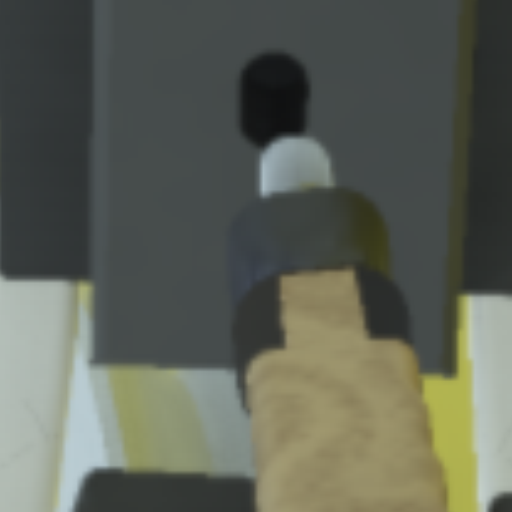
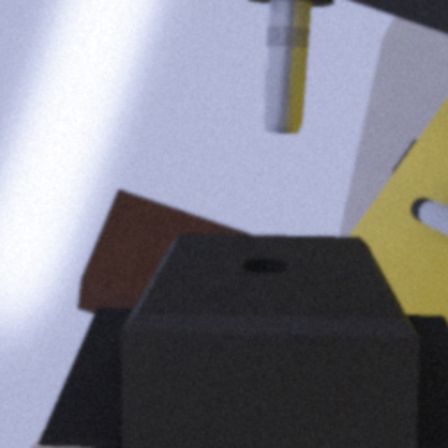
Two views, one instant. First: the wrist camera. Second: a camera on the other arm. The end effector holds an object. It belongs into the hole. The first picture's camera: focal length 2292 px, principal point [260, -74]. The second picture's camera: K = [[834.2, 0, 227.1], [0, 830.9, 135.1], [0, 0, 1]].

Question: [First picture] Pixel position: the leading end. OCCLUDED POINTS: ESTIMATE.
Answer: [295, 181]
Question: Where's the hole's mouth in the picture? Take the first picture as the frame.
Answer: [273, 101]
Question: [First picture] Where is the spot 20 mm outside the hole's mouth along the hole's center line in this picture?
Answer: [269, 192]
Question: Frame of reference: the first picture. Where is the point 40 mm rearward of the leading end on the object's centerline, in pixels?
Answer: [337, 438]
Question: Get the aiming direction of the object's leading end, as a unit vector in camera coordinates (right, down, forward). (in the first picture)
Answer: [-0.04, -0.23, 0.97]
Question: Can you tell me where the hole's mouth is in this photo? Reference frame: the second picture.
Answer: [264, 265]
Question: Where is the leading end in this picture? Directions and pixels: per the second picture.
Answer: [280, 131]
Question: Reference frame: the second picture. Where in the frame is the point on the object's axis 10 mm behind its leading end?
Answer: [286, 51]
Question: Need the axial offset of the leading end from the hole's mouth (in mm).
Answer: 17 mm
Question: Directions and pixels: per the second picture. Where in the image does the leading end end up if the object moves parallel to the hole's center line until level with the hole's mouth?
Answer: [279, 266]
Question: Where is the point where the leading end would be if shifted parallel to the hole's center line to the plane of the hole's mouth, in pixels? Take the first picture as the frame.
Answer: [296, 104]
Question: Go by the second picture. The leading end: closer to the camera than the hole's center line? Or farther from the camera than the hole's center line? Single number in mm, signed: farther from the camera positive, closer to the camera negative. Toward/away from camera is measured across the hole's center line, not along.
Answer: 0
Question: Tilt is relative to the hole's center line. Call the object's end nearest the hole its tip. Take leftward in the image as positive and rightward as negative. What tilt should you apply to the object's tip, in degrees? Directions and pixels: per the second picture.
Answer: -3°
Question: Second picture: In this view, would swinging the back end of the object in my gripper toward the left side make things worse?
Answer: No
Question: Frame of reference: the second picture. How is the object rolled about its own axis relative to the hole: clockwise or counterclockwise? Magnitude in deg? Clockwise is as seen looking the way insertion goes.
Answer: counterclockwise, 7°
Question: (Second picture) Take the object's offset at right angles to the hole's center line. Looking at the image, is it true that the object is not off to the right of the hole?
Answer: No
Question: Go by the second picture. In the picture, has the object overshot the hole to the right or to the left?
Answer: It has overshot to the right.
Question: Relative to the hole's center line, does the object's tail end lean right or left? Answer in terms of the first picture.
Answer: right
